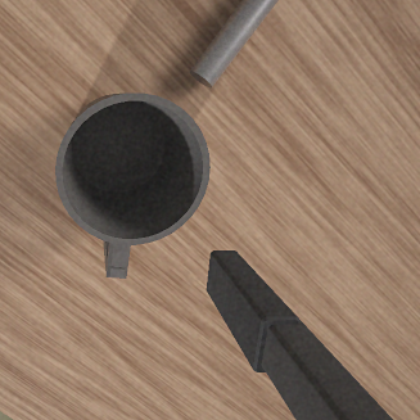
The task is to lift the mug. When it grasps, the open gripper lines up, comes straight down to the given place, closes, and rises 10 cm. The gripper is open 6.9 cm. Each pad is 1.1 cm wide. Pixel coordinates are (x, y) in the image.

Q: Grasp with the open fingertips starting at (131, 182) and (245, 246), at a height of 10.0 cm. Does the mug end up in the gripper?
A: No.
